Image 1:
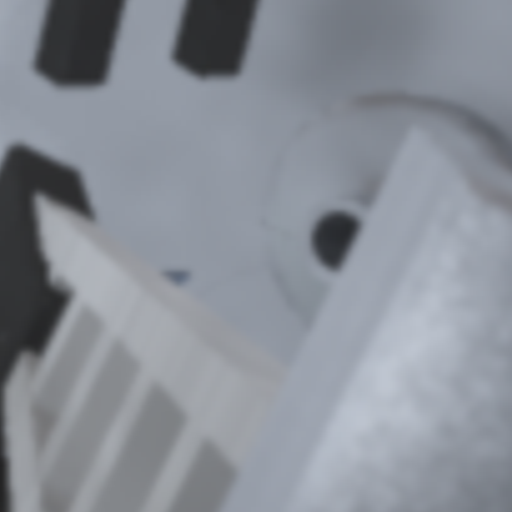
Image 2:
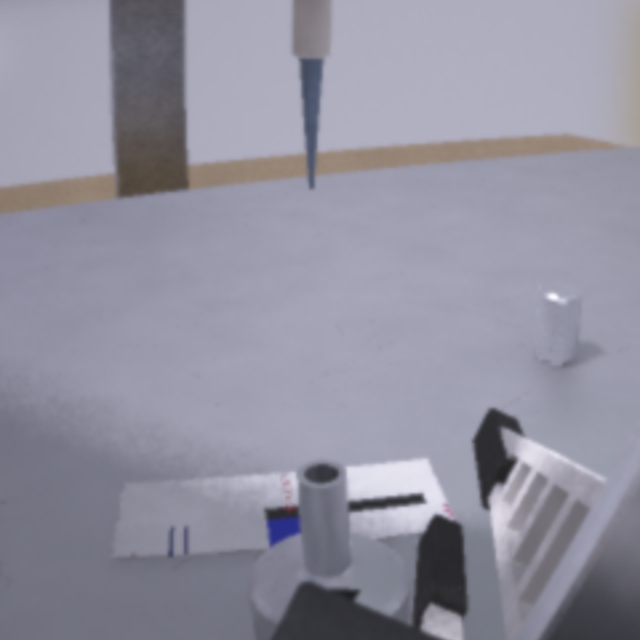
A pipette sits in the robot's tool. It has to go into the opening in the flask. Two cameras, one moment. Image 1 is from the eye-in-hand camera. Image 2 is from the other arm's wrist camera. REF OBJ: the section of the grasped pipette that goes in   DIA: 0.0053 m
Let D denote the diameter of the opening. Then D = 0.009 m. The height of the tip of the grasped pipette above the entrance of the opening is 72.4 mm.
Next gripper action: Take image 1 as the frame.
It's lined up and straight, so slide it straight in.
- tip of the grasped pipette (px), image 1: (186, 275)
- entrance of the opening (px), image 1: (340, 241)
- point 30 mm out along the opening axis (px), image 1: (286, 253)
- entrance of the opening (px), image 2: (321, 473)
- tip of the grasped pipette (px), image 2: (311, 189)
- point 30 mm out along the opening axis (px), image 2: (316, 367)
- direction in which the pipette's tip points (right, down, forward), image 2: [-0.03, 0.96, 0.28]
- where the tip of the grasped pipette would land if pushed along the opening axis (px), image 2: (321, 473)
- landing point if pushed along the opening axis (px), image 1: (340, 241)
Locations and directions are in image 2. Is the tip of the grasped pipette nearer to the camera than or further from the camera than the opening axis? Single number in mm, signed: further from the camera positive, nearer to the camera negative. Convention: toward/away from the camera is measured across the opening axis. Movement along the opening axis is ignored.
0.0
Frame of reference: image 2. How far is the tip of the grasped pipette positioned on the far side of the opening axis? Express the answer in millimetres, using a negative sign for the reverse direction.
0.0
